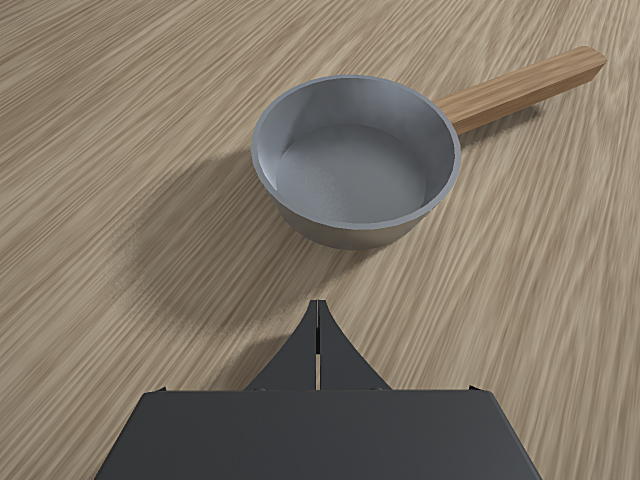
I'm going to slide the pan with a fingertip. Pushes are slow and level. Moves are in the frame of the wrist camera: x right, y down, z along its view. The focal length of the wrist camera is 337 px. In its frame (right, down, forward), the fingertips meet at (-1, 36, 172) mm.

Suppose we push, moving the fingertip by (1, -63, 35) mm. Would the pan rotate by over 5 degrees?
Yes

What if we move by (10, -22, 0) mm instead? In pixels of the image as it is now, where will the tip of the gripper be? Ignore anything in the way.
(337, 268)

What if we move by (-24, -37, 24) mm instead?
(276, 238)

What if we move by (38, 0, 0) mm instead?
(393, 311)

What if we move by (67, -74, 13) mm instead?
(440, 172)
